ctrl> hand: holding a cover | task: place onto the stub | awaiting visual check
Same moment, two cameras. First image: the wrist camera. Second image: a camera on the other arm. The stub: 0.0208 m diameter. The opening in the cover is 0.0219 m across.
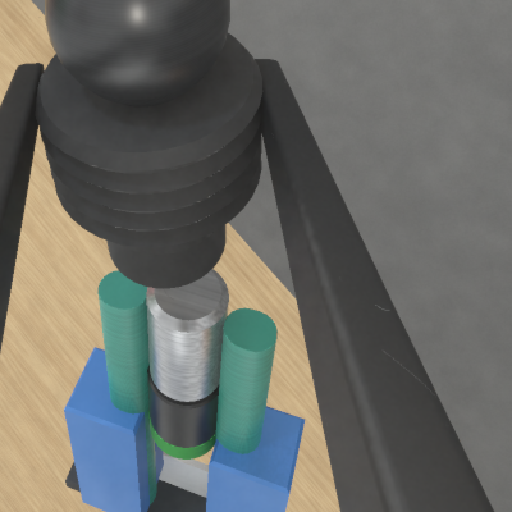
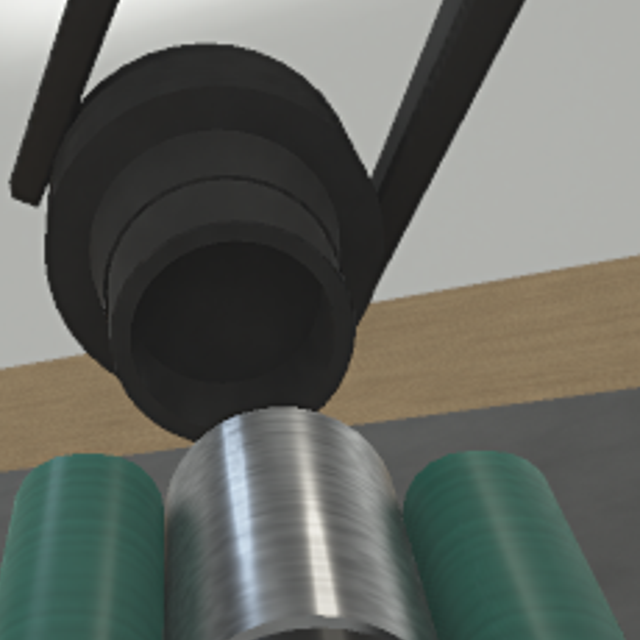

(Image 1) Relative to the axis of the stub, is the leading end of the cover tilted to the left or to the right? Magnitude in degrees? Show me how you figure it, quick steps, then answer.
Leading end at (166, 237)
50 mm back along its center line: (144, 63)
If it were straight, that would be at (164, 56)
The difference has a component of 19.5 px to the left
At about 5.65 px/mm, that's 19.5 / 5.65 = 3.5 mm
Its back end leans asin(3.5 / 50) = 4° that way, so its leading end points to the right
So: 4° right
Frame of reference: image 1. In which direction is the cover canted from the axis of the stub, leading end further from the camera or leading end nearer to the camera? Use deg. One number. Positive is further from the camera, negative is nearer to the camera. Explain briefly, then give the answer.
If it were straight, the cover would be seen about 39° from end-on
It's seen about 37° from end-on
Its back end leans 39 - 37 = 2° nearer to the camera, so its leading end points further from the camera
So: 2
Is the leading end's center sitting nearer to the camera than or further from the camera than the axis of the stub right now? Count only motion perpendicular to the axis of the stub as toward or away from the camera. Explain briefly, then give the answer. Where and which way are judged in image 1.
Image 1: leading end at (166, 237), stub at (187, 290)
Image 2: leading end at (233, 337), stub at (279, 504)
Let g be the gap along the axis, d the offset away from image 1's camera, and s the offset to the right in image 1
s ≈ -4.9 mm
In image 1 it looks 11.1 mm out along the axis: 0.57 g + 0.82 d + 0.02 s = 11.1
In image 2 it looks 17.6 mm out along the axis: 0.47 g - 0.79 d - 0.4 s = 17.6
Solving: g = 25.9 mm, d = -4.4 mm
So: Nearer
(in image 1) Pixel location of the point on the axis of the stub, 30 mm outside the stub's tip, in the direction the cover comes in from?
(189, 210)
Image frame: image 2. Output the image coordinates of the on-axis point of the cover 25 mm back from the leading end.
(214, 248)
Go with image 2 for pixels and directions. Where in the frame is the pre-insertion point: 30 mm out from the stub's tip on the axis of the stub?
(261, 372)
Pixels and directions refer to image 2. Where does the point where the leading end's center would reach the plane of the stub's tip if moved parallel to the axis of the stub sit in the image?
(244, 445)
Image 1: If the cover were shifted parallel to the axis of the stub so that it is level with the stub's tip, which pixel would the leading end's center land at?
(167, 305)
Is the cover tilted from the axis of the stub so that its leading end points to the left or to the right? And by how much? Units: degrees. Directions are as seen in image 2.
3° right
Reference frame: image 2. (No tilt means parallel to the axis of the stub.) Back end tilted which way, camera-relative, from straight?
Toward the camera.
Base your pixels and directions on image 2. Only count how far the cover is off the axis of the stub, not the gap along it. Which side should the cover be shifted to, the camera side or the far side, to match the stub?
The far side, 6.1 mm.
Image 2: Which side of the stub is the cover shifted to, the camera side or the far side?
The camera side, 6.1 mm.
